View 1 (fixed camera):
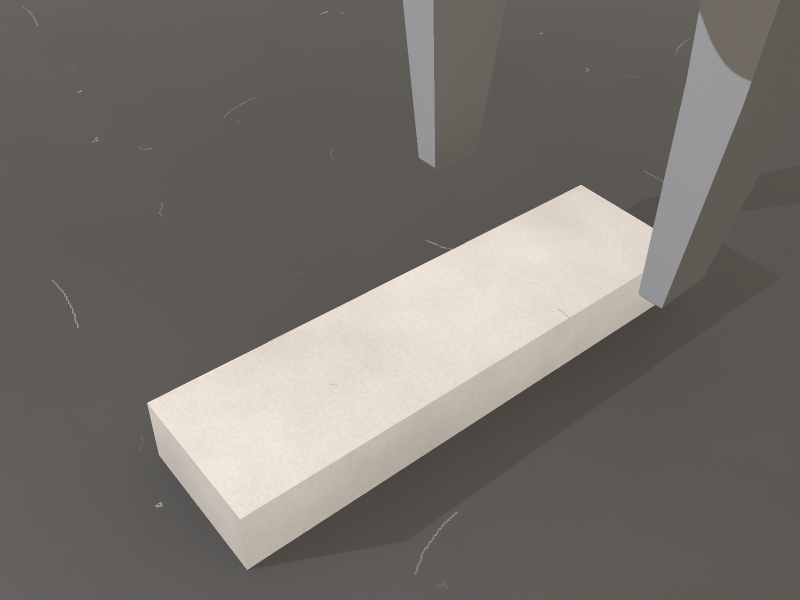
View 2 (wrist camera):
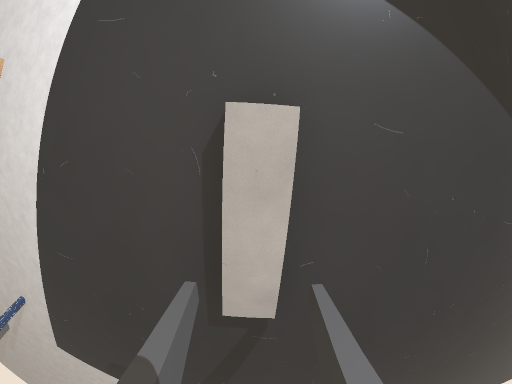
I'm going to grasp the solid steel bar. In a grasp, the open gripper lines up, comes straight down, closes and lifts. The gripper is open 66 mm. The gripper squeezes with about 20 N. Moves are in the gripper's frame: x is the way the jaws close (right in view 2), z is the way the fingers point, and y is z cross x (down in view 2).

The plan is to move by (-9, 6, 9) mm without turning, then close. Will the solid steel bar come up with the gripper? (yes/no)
no

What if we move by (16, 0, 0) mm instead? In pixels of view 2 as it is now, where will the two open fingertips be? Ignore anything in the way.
(224, 292) and (334, 291)

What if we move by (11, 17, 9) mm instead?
(219, 302) and (319, 302)
